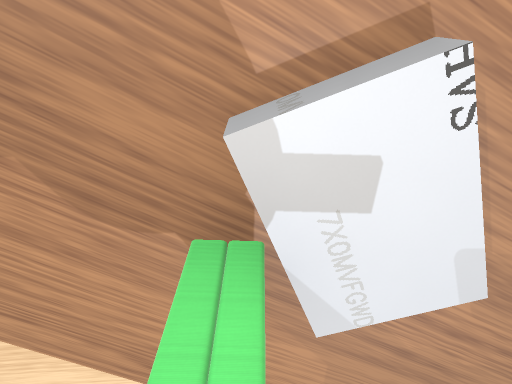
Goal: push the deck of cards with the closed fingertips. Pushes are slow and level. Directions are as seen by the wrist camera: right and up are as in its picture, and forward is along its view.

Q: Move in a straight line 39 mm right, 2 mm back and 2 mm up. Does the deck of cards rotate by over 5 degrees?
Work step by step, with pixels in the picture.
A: The push goes from [228, 264] to [336, 259].
In the picture, it goes mostly right.
The center of mass is at [365, 213]. Projected to the push's height, it's at [369, 220].
The push's line passes below the center of mass.
Pushing right, below the center of mass, turns it counterclockwise.
Answer: Yes

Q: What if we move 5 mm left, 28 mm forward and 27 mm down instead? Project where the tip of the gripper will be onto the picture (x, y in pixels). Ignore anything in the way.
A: [223, 309]

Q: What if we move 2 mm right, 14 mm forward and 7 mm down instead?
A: [235, 274]
